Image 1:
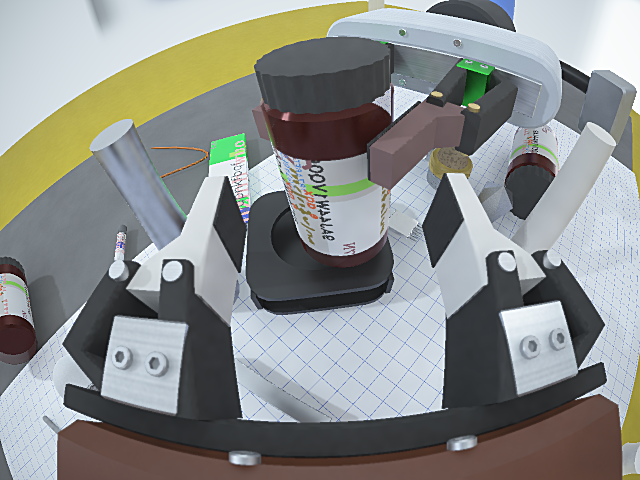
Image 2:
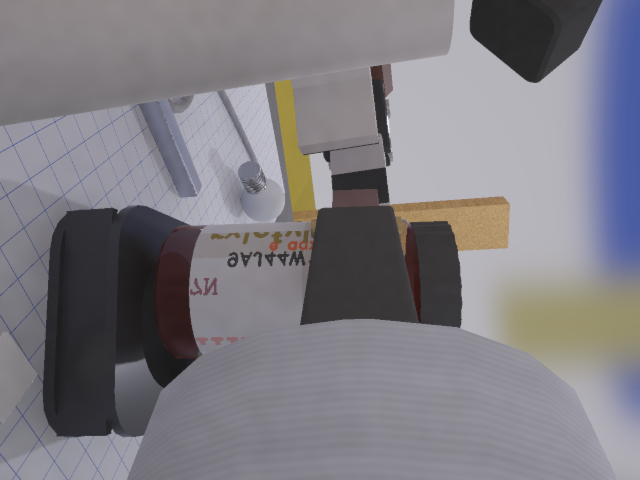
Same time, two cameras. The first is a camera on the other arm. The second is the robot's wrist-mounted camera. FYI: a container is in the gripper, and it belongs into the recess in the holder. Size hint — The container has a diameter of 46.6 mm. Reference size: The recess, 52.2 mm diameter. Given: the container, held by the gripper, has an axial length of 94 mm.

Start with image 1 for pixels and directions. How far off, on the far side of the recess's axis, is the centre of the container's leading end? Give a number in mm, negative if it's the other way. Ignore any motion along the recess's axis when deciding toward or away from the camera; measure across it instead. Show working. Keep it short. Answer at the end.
Image 1: leading end at (344, 232), recess at (315, 230)
Image 2: leading end at (178, 291), recess at (175, 319)
Let g be the gap along the axis, d the offset away from image 1's camera, and s the offset to the right in image 1
s ≈ 15.8 mm
In image 1 it looks -2.6 mm out along the axis: 0.62 g + 0.78 d - 0.06 s = -2.6
In image 2 it looks 1.0 mm out along the axis: 0.9 g - 0.03 d - 0.43 s = 1.0
Solving: g = 8.4 mm, d = -8.8 mm
Final answer: -8.8

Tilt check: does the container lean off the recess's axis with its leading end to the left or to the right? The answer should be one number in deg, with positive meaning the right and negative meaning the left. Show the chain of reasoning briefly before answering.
Leading end at (344, 232)
50 mm back along its center line: (335, 156)
If it were straight, that would be at (343, 157)
The difference has a component of 8.3 px to the left
At about 2.46 px/mm, that's 8.3 / 2.46 = 3.4 mm
Its rear end leans asin(3.4 / 50) = 4° that way, so its leading end points to the right
Final answer: 4

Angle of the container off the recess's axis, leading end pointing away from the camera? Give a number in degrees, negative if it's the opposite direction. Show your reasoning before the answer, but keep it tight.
If it were straight, the container would be seen about 37° from end-on
It's seen about 38° from end-on
Its rear end leans 38 - 37 = 1° further from the camera, so its leading end points nearer to the camera
Final answer: -1

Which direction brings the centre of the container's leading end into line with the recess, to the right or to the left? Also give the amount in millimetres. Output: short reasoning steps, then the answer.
Leading end at (344, 232), recess at (315, 230)
Gap along the axis ≈ 8.3 mm
Pushed straight in, it lands at (344, 241)
Its miss has a component of 28.0 px to the right
Scale that way ≈ 1.77 px/mm
Offset = 28.0 / 1.77 = 15.8 mm
Final answer: left, 15.8 mm
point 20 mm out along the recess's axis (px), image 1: (312, 207)
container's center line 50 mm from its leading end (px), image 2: (318, 288)
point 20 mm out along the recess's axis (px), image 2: (225, 317)
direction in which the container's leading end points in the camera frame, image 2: [-1.00, 0.03, 0.08]
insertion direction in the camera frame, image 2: [-0.99, 0.06, 0.14]
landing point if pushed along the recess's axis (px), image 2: (157, 292)

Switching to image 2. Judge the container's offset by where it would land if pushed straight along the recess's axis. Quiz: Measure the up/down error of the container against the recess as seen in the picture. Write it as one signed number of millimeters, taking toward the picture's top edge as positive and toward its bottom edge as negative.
+10.2 mm

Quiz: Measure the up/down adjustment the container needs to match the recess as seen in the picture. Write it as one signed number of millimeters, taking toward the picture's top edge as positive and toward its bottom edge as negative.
-10.2 mm
